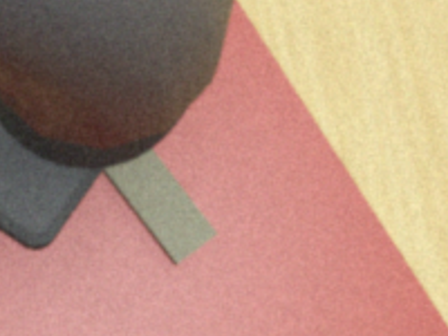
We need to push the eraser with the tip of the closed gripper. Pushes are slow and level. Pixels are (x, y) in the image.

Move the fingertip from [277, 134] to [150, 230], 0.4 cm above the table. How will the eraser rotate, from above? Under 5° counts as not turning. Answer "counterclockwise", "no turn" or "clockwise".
clockwise
